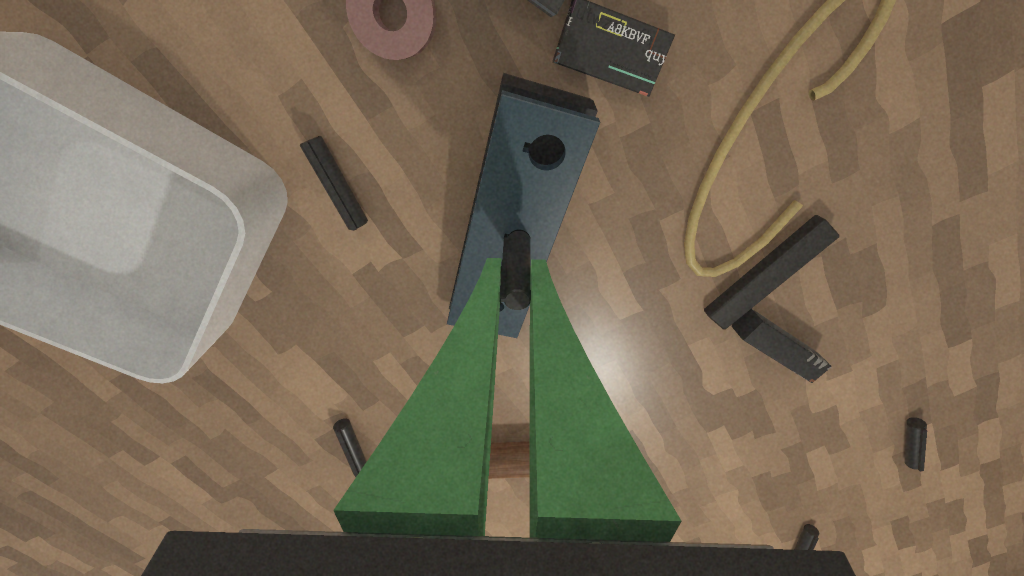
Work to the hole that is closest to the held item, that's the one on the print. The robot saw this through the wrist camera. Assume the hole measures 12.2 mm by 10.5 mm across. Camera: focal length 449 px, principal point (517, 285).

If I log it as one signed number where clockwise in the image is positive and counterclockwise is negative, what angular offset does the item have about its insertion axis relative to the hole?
-14°

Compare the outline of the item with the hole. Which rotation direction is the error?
Counterclockwise

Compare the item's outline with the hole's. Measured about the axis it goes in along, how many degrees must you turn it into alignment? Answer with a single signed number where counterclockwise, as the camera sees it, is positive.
-14 degrees
